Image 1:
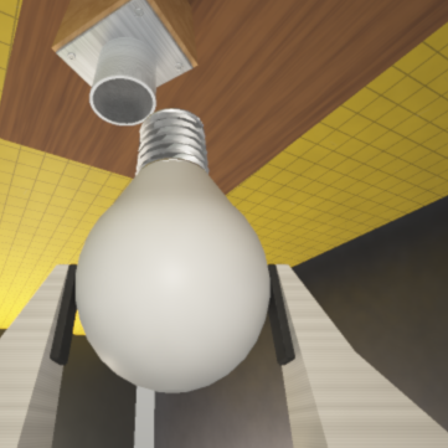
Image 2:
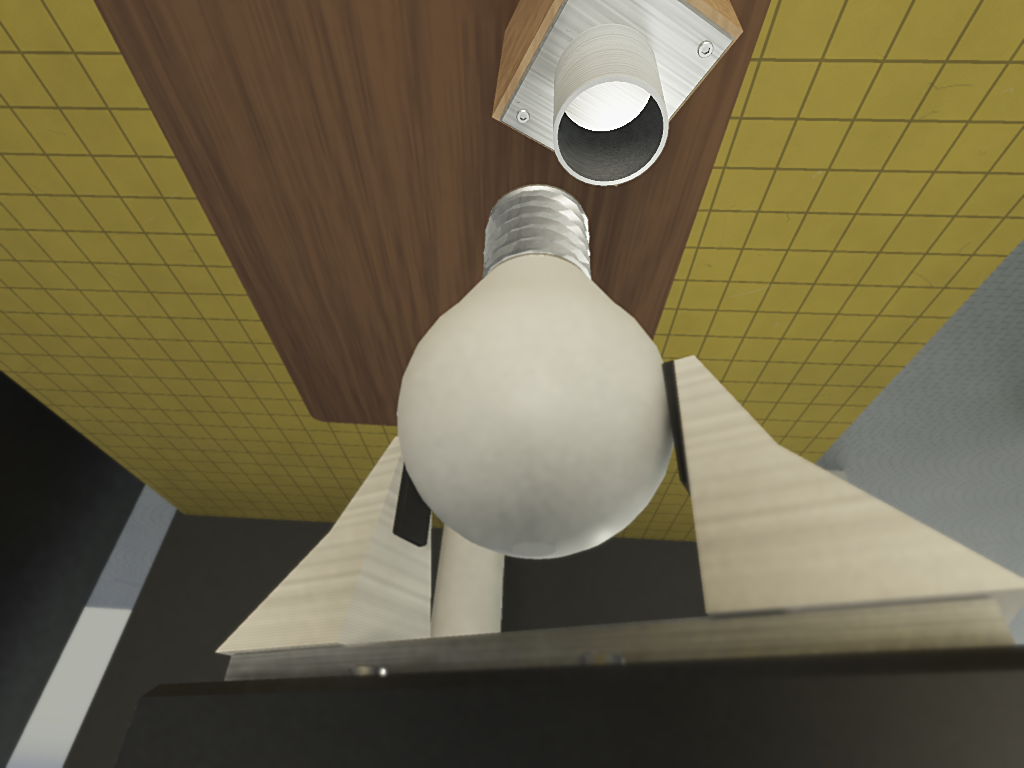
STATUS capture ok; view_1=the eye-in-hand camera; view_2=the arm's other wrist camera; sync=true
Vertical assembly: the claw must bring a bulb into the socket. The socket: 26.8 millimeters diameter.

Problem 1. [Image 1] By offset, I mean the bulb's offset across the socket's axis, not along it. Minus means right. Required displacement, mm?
21 mm
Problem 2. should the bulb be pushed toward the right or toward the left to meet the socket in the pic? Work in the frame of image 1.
toward the left
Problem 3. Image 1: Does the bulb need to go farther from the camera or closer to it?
Farther from the camera, by 5 mm.
